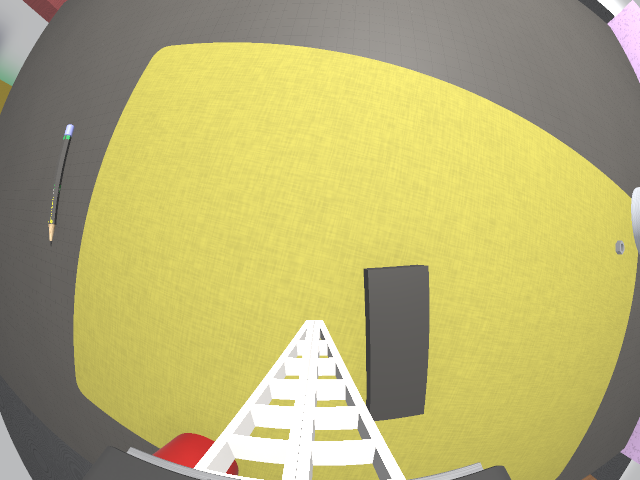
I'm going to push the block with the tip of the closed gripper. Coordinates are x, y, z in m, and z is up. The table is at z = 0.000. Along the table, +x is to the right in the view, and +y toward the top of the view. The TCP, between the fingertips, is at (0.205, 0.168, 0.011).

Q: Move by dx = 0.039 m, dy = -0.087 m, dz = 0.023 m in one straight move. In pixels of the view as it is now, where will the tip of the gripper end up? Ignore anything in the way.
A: (377, 461)

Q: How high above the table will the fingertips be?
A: 0.034 m

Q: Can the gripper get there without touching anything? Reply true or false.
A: true
